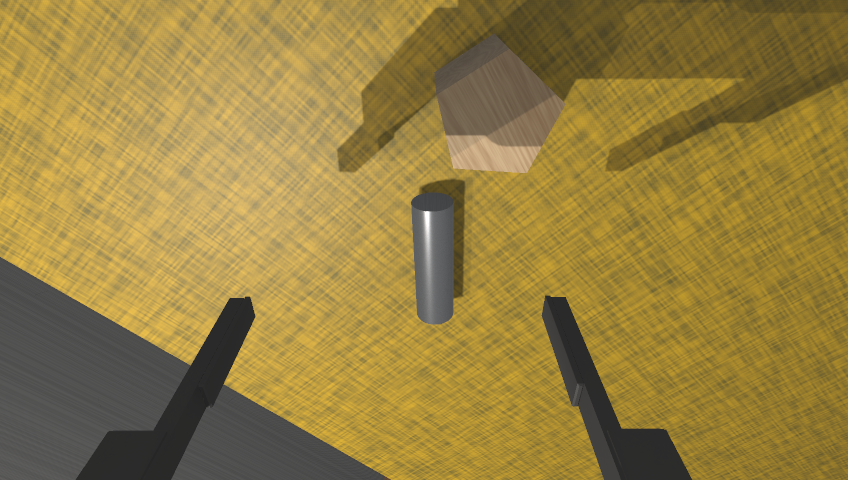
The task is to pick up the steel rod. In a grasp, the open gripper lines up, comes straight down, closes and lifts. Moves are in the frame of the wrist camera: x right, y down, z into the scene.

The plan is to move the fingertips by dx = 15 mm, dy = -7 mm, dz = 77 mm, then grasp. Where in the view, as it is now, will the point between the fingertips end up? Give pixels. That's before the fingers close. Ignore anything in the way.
(434, 272)

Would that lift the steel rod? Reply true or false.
true

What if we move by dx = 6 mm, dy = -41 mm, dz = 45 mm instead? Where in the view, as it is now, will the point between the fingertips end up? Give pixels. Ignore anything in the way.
(416, 206)

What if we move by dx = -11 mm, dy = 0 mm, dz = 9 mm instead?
(372, 302)

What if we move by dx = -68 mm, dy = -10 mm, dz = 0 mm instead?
(218, 279)

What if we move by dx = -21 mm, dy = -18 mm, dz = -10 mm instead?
(336, 259)
